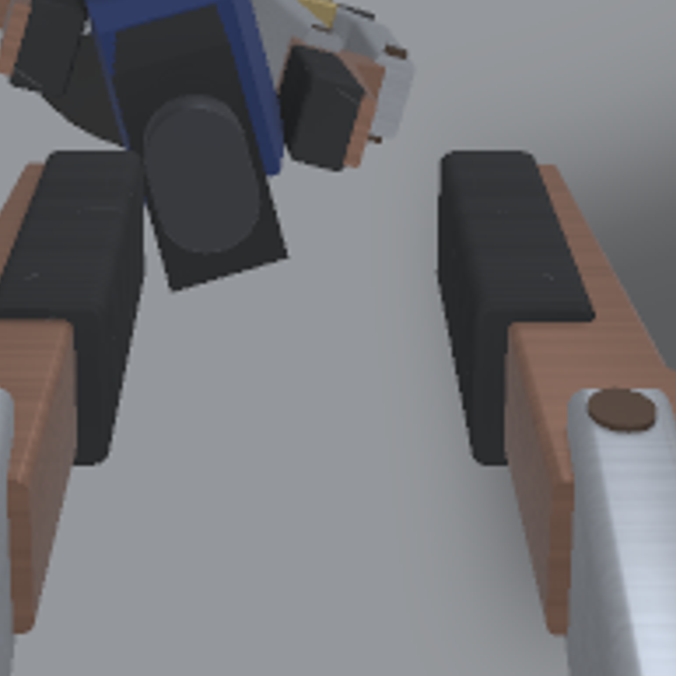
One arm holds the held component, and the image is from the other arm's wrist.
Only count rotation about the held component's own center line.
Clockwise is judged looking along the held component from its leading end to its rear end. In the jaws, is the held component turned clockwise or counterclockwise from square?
counterclockwise

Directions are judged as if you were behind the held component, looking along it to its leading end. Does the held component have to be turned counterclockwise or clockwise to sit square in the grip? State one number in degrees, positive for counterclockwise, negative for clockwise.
31.4

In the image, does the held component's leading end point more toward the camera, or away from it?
toward

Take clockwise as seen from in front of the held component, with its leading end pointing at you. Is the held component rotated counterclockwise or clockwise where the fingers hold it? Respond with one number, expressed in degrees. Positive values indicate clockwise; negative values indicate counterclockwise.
-31.4
